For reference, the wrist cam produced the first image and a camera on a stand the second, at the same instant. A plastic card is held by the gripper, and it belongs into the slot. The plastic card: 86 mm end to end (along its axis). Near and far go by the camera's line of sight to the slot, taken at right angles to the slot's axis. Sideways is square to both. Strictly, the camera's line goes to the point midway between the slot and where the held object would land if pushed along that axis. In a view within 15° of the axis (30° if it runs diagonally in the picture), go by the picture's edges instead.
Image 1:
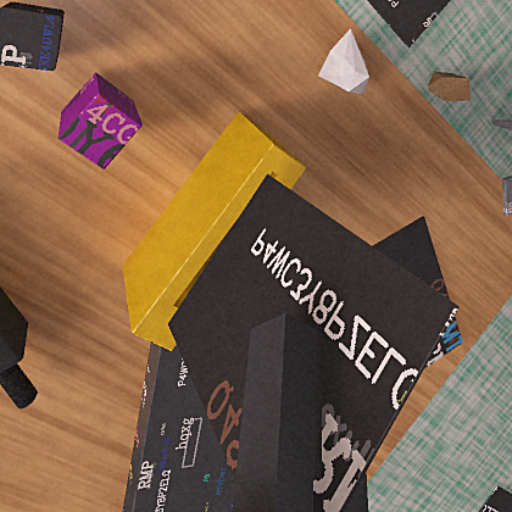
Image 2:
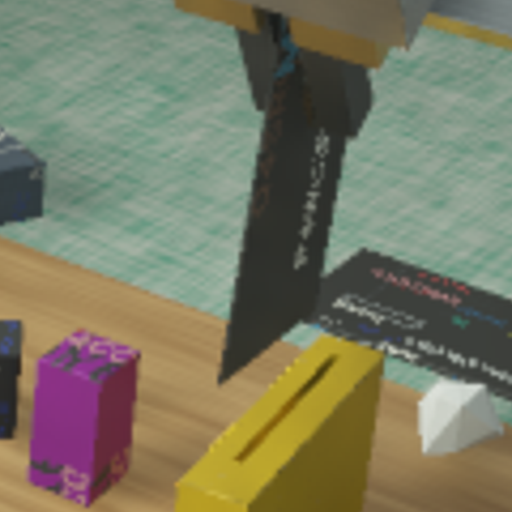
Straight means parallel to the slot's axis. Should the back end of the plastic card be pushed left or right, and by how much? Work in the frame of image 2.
Left, 3°

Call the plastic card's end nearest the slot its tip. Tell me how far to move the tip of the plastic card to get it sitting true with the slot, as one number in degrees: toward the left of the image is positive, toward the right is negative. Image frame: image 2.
-3°

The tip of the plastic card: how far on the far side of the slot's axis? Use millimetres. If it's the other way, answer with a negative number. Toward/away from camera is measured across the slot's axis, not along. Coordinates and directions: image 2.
2.8

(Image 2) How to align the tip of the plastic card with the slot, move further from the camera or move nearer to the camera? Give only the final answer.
nearer

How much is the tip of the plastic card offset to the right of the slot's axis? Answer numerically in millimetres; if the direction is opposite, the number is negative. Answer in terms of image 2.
-6.4

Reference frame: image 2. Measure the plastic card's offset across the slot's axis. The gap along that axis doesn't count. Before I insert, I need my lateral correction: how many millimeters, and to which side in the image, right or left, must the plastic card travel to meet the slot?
6.4 mm, right

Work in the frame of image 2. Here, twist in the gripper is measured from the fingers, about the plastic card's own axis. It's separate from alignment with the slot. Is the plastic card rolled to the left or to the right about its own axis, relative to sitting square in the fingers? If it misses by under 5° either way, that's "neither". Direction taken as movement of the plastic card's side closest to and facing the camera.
neither

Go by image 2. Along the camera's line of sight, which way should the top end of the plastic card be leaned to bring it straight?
Toward the camera

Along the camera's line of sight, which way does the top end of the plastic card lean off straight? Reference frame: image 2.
Away from the camera
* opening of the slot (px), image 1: [225, 239]
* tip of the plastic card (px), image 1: [219, 247]
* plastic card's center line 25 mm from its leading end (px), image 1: [248, 283]
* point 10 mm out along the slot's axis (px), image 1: [233, 254]
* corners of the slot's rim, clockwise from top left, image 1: [272, 171], [277, 174], [178, 308], [172, 305]
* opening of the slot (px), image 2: [289, 405]
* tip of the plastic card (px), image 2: [268, 347]
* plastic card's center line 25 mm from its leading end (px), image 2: [286, 244]
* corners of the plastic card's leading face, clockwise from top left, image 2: [219, 383], [309, 312], [313, 313], [223, 385]
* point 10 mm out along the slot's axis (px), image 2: [294, 367]
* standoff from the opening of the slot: 12.5 mm
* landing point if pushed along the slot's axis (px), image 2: [262, 395]
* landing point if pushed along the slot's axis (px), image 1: [210, 229]

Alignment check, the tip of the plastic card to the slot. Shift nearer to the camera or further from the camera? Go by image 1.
further
